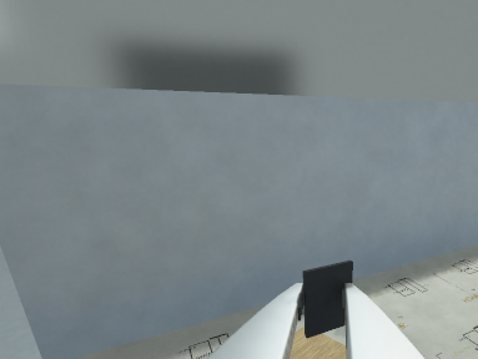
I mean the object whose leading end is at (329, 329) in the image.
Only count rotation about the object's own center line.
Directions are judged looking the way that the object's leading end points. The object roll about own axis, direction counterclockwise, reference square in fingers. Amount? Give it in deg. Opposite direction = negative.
31
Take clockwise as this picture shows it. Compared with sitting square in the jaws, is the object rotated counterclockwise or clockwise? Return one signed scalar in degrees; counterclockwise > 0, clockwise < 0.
31
